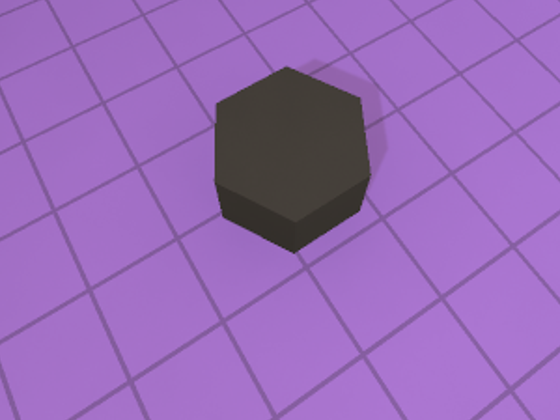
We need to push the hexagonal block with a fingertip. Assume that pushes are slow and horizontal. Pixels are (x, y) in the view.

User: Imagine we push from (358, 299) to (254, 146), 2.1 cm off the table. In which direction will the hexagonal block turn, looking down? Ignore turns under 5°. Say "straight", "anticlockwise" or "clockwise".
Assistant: clockwise

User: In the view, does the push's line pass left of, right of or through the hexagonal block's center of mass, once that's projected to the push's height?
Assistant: Left of it

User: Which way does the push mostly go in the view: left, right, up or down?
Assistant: up
